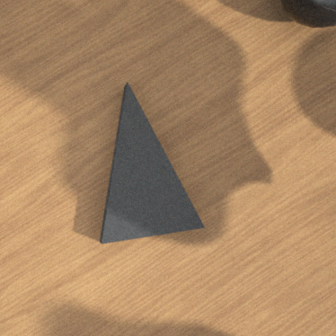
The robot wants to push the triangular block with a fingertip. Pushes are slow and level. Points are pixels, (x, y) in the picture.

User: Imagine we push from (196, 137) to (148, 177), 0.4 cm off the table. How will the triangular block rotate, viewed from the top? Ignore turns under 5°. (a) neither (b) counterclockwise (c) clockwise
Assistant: a
